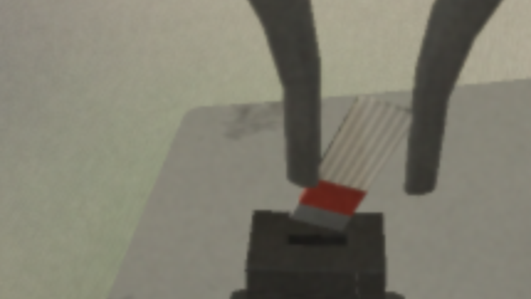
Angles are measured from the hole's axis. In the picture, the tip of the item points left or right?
left
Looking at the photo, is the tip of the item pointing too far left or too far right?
It's pointing too far left.
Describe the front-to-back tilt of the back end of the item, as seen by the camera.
Leaning toward the camera
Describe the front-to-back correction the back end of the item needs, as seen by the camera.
Leaning away from the camera
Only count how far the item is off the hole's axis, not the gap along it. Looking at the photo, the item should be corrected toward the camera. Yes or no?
No
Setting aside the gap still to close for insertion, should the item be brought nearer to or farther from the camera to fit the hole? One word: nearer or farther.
farther
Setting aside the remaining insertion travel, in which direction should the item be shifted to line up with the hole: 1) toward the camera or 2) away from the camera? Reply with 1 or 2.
2
